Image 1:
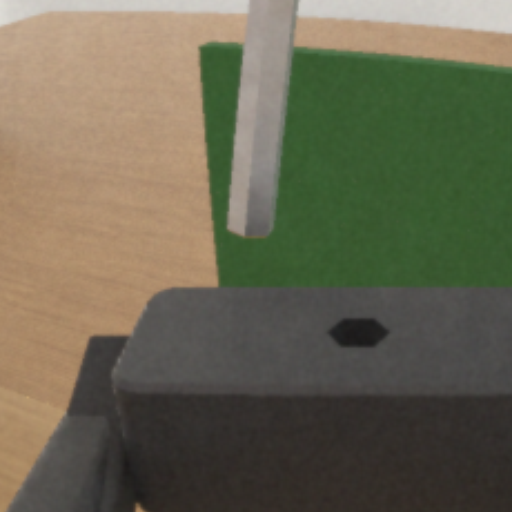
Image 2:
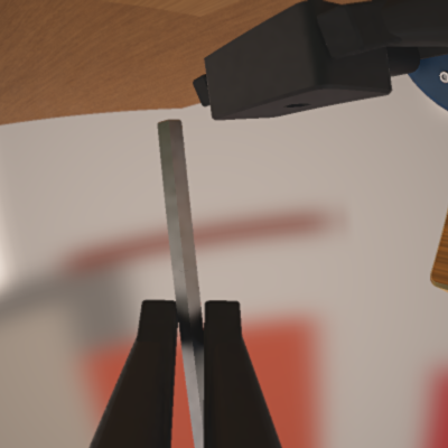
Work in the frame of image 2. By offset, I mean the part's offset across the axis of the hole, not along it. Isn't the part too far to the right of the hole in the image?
No
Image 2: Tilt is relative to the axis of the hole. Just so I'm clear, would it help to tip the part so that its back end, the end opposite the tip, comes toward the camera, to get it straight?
No
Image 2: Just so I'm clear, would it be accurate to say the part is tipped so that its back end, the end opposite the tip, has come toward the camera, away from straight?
Yes
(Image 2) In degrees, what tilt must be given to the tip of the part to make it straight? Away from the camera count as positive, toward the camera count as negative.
-9.2°
